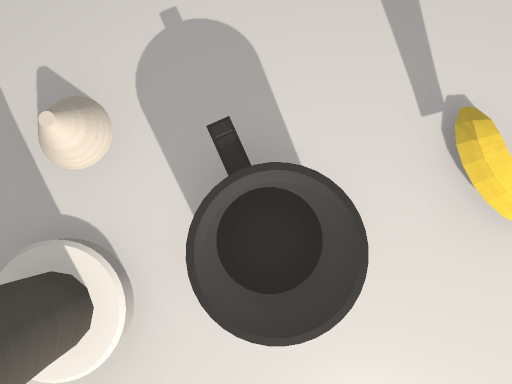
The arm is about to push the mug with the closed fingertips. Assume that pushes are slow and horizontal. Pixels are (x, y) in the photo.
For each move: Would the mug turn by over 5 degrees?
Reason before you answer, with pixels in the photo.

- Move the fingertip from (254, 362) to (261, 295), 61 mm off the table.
Center of mass: (267, 234)
The line of the push goes through the center of mass.
That leaves almost no lever to turn it.
Answer: No
